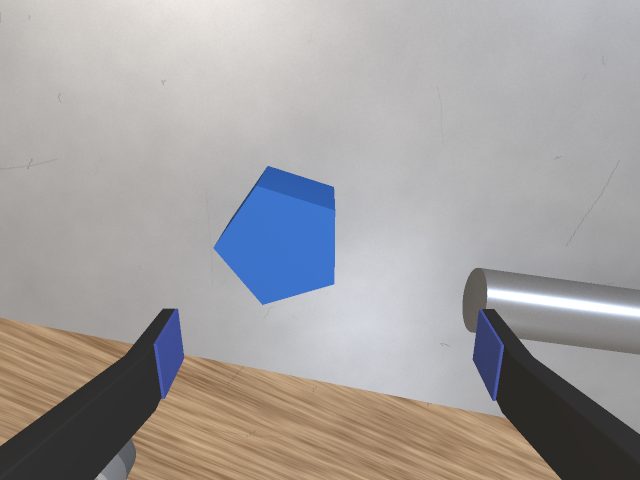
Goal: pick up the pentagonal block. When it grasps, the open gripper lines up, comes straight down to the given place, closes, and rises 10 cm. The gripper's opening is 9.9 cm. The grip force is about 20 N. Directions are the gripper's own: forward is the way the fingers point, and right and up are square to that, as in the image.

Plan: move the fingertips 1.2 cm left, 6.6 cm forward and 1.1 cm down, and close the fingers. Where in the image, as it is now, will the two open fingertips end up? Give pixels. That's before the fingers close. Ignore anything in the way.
(198, 279) and (406, 279)

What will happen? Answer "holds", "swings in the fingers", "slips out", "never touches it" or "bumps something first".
slips out

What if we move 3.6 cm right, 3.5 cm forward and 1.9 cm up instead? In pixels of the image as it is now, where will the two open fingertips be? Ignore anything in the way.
(294, 243) and (548, 243)

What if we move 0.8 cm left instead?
(157, 333) and (451, 334)

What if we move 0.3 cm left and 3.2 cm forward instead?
(197, 291) and (445, 291)

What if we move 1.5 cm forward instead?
(192, 312) and (463, 313)

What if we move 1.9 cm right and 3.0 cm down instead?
(243, 406) and (520, 407)

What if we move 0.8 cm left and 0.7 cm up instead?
(156, 315) and (454, 316)

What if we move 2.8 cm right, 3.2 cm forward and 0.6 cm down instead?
(275, 305) and (521, 305)

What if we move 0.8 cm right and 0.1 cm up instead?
(206, 330) and (501, 331)
